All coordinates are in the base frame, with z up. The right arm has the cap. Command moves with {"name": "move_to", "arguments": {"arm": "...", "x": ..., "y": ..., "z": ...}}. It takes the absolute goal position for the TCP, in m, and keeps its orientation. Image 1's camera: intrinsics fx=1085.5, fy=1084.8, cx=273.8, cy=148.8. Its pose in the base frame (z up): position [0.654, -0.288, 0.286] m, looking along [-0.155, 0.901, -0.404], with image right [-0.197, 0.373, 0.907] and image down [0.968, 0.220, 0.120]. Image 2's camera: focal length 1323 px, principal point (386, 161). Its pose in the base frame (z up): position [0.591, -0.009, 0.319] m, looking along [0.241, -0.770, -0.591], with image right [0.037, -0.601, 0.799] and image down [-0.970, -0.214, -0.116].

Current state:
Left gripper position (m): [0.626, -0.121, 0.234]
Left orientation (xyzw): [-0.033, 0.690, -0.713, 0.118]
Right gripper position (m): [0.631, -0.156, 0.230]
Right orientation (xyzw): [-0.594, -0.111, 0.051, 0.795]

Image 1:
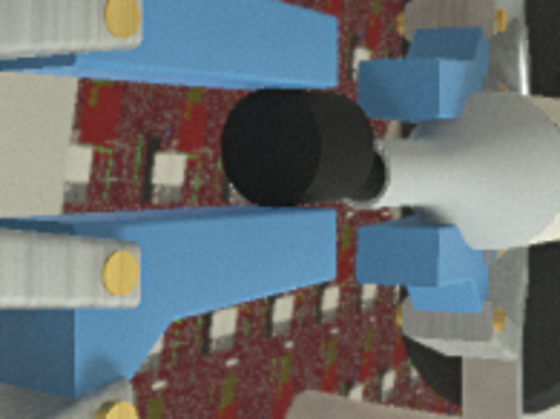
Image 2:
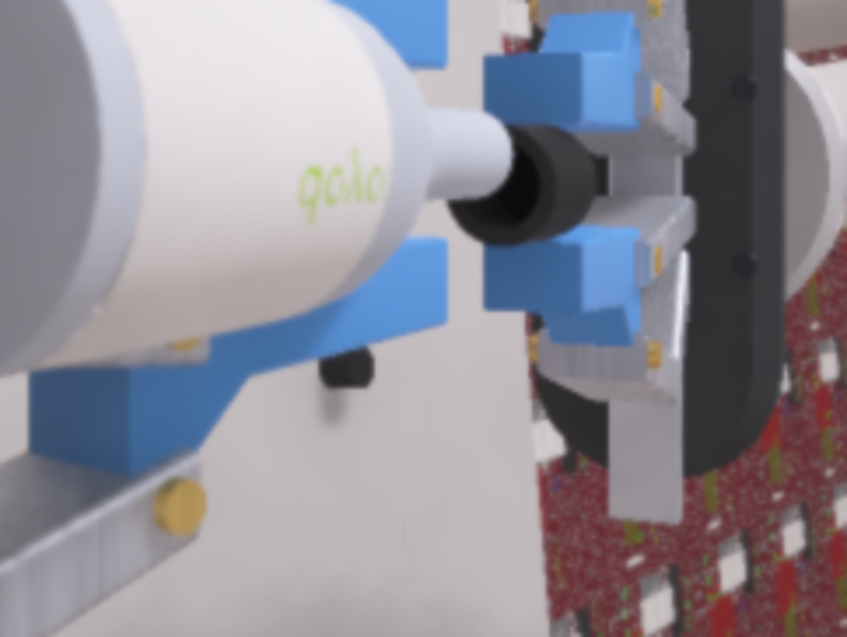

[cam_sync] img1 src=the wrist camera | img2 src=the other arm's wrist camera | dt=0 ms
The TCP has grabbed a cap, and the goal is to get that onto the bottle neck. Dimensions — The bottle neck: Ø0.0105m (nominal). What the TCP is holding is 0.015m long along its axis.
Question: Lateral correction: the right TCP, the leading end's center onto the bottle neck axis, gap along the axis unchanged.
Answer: {"name": "move_to", "arguments": {"arm": "right", "x": 0.635, "y": -0.155, "z": 0.231}}
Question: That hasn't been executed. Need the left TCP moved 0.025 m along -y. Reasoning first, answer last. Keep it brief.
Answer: Now at [0.626, -0.121, 0.234]
Move by [0.000, -0.025, 0.000]
x: 0.626 + 0.000 = 0.626
y: -0.121 - 0.025 = -0.146
z: 0.234 + 0.000 = 0.234
Final answer: {"name": "move_to", "arguments": {"arm": "left", "x": 0.626, "y": -0.146, "z": 0.234}}
